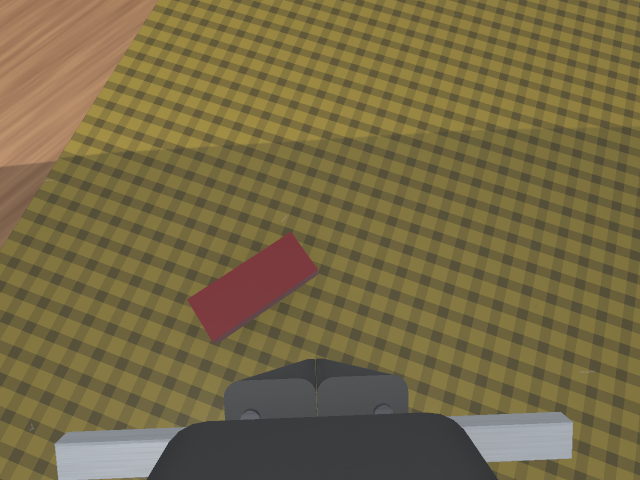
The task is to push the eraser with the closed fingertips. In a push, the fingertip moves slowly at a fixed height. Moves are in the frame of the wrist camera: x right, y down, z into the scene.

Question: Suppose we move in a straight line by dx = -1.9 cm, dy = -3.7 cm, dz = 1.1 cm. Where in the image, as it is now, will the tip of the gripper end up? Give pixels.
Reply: (272, 268)

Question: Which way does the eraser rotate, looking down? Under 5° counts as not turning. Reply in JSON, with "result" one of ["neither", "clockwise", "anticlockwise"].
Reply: {"result": "anticlockwise"}

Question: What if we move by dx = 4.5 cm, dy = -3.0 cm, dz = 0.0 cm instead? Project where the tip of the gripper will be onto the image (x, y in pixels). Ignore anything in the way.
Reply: (428, 289)

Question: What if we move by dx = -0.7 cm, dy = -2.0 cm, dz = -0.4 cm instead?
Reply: (298, 315)
